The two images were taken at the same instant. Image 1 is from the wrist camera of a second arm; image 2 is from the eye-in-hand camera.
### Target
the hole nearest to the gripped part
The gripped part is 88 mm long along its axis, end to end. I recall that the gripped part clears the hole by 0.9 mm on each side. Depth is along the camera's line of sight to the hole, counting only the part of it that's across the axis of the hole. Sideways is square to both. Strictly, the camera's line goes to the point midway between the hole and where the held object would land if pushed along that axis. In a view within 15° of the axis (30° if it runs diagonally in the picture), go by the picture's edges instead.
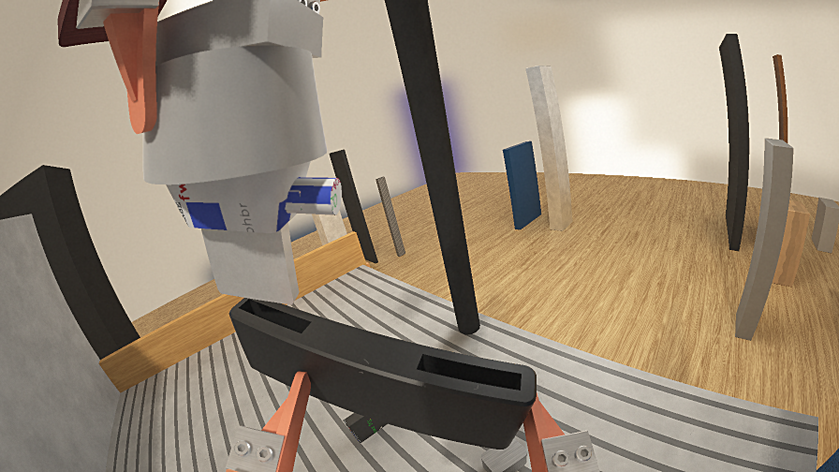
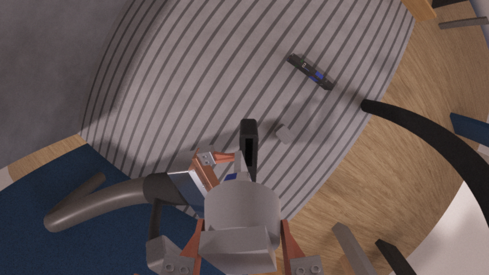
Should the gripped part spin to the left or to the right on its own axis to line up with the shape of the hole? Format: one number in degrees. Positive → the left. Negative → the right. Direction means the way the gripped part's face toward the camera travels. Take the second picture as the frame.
-14

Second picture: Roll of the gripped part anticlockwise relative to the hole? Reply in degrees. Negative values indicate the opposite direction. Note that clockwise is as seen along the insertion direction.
14

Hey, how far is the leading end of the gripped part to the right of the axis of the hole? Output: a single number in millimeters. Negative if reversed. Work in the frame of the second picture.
-5.6

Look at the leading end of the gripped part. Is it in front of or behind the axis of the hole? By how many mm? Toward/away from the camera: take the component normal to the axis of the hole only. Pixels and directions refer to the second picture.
Behind, 1.2 mm

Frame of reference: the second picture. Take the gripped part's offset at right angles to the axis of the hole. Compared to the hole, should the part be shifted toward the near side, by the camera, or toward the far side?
Toward the near side, 1.2 mm.

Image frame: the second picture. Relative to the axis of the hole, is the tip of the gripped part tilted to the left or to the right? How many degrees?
Left, 1°

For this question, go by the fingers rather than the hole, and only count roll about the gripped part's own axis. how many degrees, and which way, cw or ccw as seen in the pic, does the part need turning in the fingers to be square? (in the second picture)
14° cw
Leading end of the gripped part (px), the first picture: [257, 294]
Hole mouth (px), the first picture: [272, 315]
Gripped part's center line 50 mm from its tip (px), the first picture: [231, 149]
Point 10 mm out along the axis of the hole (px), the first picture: [266, 294]
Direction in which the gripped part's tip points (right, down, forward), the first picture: [-0.05, 0.90, 0.43]
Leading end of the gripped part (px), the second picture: [242, 164]
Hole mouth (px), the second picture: [248, 153]
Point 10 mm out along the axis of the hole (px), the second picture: [249, 160]
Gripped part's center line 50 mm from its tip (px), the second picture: [242, 211]
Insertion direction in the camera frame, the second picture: [0.00, -0.54, 0.84]
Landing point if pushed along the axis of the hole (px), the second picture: [242, 154]
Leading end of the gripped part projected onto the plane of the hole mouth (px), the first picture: [266, 324]
